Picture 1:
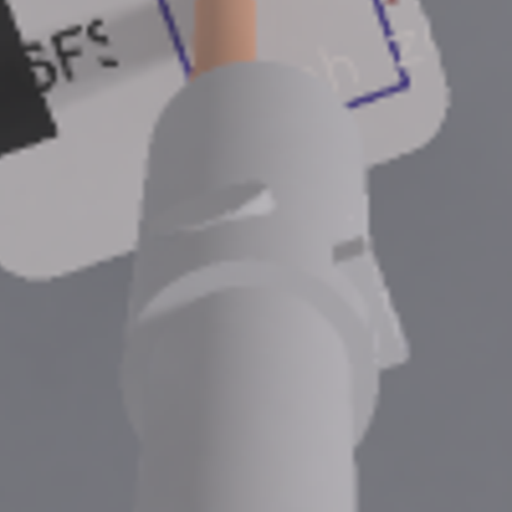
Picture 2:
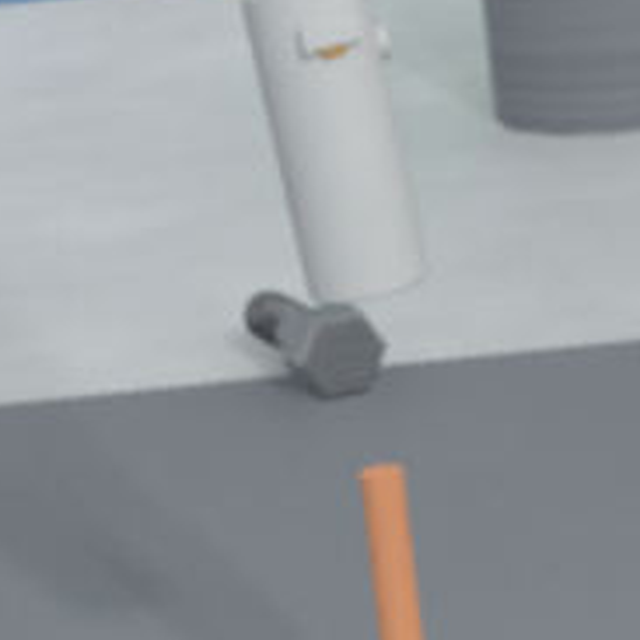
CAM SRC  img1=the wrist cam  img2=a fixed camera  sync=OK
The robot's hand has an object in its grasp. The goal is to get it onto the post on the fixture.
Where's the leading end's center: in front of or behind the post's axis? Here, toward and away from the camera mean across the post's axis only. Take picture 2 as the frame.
In front

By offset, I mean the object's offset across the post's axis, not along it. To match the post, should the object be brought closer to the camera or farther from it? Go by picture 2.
Farther

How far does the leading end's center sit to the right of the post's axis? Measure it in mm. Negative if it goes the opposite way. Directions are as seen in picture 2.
+1

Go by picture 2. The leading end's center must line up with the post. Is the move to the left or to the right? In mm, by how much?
1 mm left

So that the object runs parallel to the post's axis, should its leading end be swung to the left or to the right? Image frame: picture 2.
Left
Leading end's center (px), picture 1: (256, 161)
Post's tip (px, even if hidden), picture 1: (223, 106)
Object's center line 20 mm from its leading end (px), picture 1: (252, 274)
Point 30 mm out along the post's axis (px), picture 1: (221, 210)
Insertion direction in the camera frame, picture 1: [0.03, -0.21, 0.98]
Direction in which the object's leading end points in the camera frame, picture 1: [0.05, -0.31, 0.95]
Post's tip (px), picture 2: (381, 471)
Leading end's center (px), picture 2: (370, 286)
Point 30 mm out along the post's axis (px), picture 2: (351, 222)
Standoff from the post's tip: 23 mm
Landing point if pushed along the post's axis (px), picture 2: (392, 476)
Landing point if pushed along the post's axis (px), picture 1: (254, 86)

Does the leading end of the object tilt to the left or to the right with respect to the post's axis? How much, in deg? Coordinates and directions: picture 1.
1° right

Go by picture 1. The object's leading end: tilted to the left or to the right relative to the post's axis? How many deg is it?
1° right

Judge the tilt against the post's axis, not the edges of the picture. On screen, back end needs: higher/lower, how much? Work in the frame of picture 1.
Higher, 6°

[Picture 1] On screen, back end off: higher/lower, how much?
Lower, 6°
